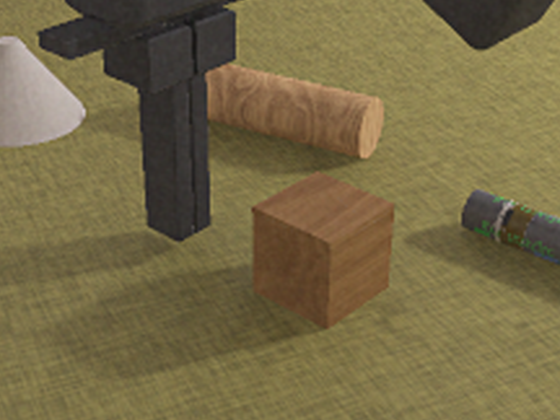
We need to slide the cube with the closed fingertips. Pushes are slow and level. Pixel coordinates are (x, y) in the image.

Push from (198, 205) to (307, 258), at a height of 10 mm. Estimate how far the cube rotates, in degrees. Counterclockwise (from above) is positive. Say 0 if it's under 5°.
0

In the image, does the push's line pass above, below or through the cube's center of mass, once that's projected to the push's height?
Through it

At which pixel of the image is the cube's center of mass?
(322, 248)
